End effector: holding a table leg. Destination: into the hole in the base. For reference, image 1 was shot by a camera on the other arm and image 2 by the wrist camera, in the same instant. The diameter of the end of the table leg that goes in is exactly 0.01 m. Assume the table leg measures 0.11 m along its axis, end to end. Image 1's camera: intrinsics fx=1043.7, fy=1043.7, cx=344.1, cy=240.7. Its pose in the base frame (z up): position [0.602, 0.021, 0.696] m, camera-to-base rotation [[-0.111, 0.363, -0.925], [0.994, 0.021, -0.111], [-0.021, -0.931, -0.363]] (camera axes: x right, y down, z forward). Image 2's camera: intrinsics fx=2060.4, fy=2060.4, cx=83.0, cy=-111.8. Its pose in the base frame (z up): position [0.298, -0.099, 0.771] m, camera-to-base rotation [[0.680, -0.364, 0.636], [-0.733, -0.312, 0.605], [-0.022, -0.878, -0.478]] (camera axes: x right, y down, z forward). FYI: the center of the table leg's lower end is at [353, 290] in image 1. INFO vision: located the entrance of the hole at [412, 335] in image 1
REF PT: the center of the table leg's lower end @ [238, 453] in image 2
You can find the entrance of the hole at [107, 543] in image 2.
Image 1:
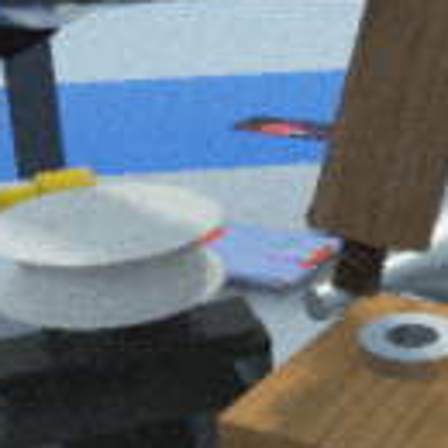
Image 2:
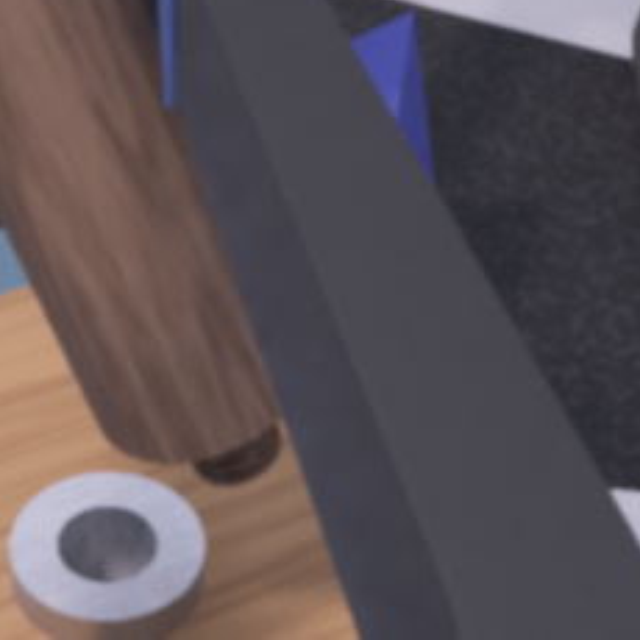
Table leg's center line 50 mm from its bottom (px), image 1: [423, 28]
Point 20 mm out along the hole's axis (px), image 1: [412, 242]
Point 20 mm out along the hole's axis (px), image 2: [103, 402]
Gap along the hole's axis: 13.4 mm
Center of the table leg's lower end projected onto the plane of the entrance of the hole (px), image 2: [236, 546]
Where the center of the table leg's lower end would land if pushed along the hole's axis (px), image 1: [354, 354]
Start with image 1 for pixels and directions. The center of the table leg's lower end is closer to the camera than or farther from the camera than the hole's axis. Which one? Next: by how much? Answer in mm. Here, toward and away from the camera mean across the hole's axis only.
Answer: Closer, 8.0 mm
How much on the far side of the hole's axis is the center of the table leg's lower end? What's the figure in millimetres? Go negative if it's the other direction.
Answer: -8.0
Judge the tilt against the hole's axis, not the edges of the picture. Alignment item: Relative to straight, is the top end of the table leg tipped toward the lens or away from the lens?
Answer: The top end is tipped 12.0° away from the lens.
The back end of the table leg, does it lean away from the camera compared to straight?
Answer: Yes
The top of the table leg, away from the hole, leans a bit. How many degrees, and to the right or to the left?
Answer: 15.5° to the right
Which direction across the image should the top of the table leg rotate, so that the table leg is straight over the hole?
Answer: Left
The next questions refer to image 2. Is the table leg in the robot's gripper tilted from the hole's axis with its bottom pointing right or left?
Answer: Right
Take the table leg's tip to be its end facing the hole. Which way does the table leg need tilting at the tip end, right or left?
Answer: Left
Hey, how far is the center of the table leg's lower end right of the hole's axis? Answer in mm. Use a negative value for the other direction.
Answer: 13.9
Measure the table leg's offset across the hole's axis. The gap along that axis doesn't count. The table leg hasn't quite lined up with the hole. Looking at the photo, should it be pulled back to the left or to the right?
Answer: It should be pulled back to the left.
